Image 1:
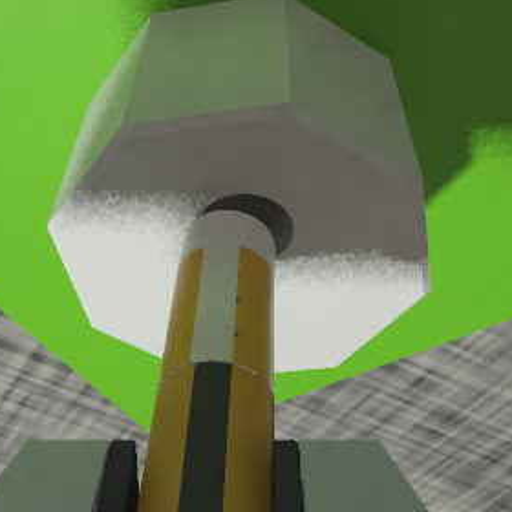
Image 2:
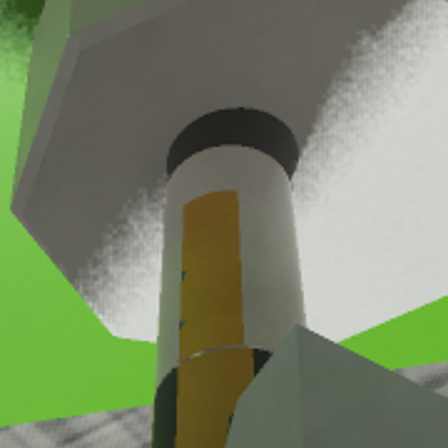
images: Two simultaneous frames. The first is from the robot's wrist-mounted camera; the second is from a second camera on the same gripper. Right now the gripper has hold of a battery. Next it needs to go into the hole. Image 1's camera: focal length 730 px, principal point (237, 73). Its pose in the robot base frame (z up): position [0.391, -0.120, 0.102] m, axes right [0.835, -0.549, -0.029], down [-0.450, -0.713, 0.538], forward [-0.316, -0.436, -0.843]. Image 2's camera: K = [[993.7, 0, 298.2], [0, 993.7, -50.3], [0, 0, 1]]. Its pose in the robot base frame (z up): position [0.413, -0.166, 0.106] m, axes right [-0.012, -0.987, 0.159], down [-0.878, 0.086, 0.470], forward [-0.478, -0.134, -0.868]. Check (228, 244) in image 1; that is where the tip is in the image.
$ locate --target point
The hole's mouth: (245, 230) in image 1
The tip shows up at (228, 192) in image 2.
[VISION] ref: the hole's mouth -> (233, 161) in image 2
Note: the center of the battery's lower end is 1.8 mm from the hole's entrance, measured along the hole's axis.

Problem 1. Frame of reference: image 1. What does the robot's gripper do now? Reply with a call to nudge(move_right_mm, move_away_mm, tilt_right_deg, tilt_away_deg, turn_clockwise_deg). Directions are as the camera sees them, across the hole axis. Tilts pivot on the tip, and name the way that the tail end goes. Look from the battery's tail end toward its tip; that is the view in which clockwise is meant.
nudge(1.8, -0.5, 1, 5, 0)
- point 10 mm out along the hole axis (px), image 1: (243, 300)
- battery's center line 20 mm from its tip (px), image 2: (234, 395)
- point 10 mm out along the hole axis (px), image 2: (246, 247)
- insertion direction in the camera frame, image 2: [-0.16, -0.47, 0.87]
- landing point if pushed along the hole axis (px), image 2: (226, 178)
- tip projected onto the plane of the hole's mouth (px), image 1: (229, 233)
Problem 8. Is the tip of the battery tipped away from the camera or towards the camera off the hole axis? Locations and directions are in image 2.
away
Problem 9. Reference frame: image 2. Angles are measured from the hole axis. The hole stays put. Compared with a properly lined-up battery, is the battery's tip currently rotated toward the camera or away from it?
The tip is rotated 2.1° away from the camera.
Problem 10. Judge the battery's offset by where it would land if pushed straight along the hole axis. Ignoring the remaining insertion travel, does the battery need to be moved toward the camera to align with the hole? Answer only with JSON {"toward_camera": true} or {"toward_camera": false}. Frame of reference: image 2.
{"toward_camera": true}
